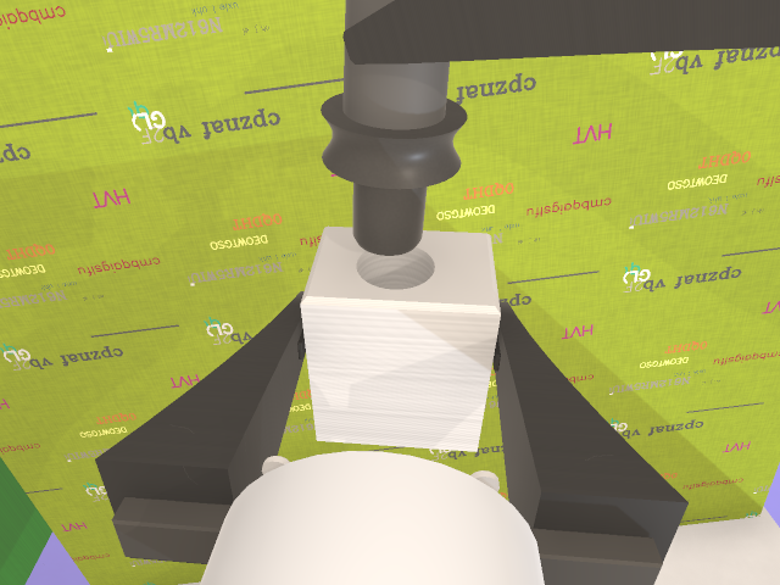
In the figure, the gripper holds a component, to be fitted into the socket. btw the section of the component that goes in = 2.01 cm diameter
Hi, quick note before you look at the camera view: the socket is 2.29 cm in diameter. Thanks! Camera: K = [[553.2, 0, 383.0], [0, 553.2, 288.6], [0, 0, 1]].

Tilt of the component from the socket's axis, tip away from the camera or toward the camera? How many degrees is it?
toward, 1°
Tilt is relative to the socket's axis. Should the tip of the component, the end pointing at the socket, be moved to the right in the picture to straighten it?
Yes
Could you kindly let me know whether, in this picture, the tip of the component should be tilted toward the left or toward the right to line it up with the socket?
The tip should be tilted toward the right.
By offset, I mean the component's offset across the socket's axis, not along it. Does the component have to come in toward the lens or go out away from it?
in
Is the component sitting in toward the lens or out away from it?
out
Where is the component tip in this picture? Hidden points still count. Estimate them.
(387, 238)
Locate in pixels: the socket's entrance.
(395, 265)
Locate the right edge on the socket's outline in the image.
(434, 265)
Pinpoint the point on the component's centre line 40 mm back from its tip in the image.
(394, 100)
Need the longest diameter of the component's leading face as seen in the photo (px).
62 px
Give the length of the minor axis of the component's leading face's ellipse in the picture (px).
33 px
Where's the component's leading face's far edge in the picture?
(387, 222)
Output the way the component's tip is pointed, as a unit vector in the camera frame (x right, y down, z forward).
[-0.04, 0.80, 0.60]
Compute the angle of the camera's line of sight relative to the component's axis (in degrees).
58°
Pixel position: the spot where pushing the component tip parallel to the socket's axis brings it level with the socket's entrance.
(387, 257)
